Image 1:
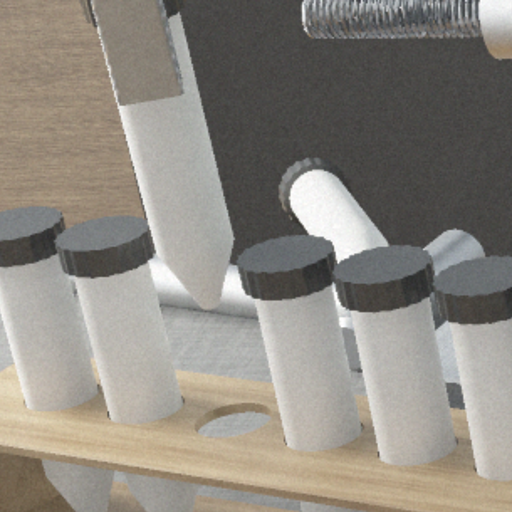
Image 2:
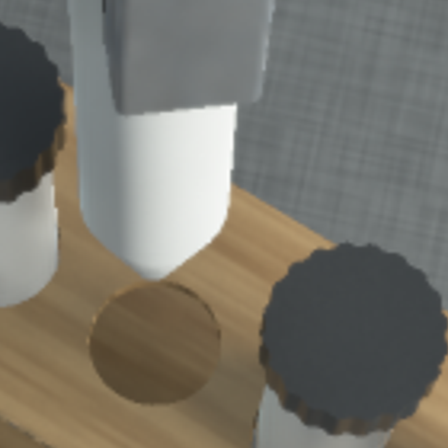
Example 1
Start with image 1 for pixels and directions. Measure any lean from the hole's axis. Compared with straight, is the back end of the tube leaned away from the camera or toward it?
Toward the camera
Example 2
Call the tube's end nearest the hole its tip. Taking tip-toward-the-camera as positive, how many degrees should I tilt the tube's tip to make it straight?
8.3 degrees
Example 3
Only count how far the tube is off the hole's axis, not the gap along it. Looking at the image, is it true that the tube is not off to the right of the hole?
No
